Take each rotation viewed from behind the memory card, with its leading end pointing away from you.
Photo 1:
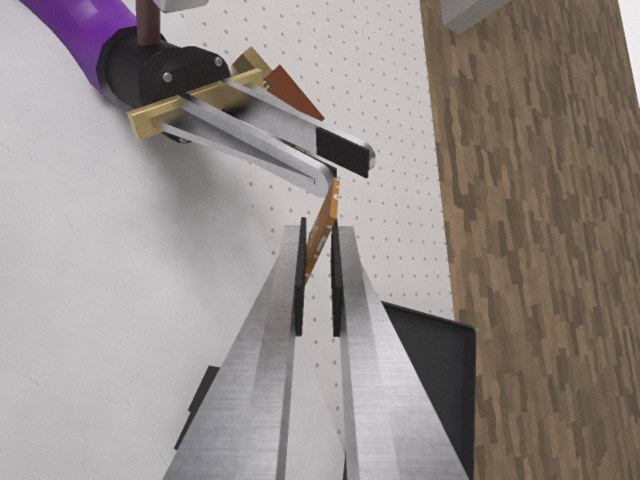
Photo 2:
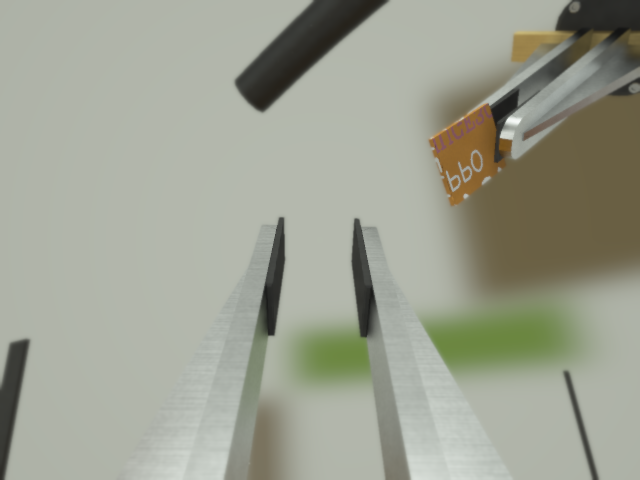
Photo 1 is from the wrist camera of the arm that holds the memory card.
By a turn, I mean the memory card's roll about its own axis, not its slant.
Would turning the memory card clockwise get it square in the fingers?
no
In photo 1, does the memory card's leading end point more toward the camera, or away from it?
away
